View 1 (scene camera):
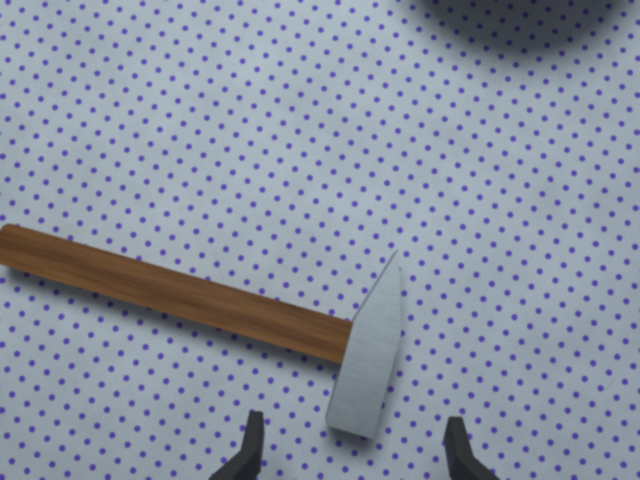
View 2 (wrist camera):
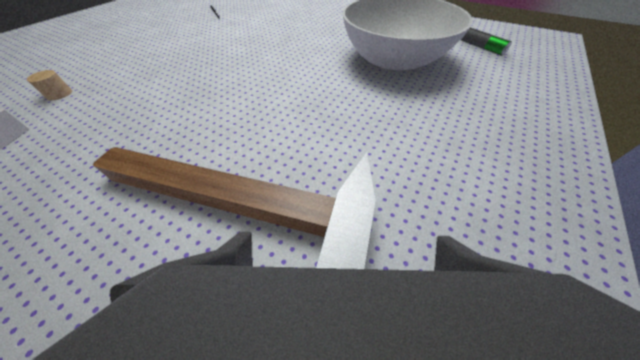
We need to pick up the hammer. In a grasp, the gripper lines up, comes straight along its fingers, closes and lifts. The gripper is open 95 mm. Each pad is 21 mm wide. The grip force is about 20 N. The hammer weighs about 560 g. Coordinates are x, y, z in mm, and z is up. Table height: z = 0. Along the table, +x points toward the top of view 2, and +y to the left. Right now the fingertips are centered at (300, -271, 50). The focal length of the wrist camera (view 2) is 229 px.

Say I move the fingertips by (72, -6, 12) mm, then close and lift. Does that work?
No

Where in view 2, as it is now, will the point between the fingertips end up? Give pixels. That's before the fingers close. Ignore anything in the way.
(346, 140)

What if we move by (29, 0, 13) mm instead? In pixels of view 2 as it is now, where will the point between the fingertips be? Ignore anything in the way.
(341, 193)

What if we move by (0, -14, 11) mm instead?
(372, 245)

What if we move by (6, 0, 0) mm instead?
(342, 242)
